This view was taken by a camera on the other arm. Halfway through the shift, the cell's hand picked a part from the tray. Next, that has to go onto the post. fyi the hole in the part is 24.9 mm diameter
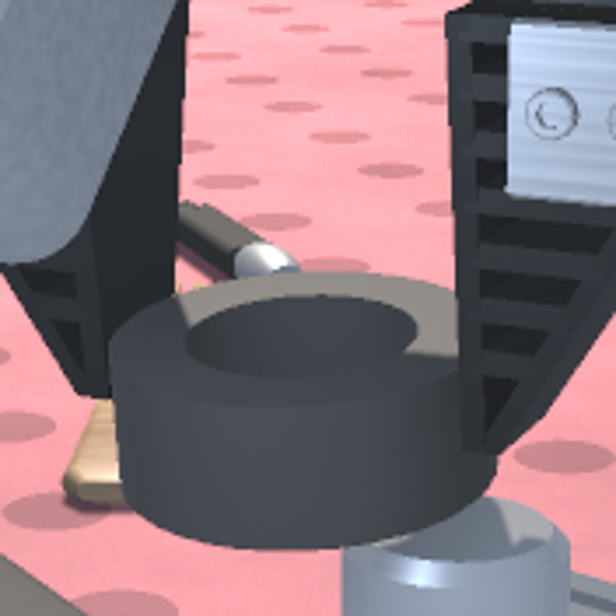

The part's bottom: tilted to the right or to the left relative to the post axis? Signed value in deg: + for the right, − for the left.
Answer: 3
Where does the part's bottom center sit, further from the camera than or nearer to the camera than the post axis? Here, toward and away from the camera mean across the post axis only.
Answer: further
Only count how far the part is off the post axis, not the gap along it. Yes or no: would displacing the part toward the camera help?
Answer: Yes
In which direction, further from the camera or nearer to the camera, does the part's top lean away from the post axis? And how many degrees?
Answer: nearer, 4 degrees
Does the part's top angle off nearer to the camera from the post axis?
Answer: yes
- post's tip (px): [456, 526]
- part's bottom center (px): [309, 470]
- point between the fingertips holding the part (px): [308, 406]
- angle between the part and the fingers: 5 degrees
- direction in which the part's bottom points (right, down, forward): [0.05, 0.94, 0.35]
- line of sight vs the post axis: 69 degrees
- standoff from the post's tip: 3.7 mm
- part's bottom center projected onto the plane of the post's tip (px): [309, 503]
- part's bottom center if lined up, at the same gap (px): [456, 493]
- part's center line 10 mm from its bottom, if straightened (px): [309, 382]
